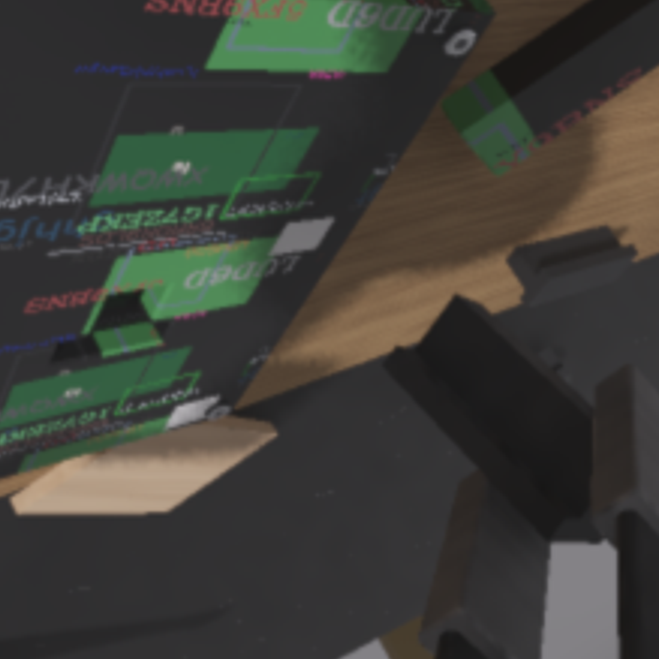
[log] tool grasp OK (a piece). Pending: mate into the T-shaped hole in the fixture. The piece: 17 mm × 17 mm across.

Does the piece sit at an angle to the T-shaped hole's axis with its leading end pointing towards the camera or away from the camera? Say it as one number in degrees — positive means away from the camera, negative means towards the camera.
19
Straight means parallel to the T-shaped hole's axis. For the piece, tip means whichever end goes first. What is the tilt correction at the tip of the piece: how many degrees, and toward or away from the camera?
19° toward the camera
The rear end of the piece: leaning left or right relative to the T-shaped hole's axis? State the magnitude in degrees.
8° right
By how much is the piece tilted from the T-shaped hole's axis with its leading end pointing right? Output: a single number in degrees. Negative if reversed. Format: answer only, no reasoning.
-8
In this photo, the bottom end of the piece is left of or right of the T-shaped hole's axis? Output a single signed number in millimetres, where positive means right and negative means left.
44.4
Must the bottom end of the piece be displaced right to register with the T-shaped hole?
No
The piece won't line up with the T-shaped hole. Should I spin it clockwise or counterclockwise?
Spin it 25° counterclockwise.
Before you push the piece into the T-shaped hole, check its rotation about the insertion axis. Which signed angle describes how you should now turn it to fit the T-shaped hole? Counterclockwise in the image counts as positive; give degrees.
+25°
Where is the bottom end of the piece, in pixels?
(440, 336)
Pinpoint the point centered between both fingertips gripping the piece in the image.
(573, 457)
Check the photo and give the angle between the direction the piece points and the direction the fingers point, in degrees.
48
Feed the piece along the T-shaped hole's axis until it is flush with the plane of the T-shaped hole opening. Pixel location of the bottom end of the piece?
(353, 197)
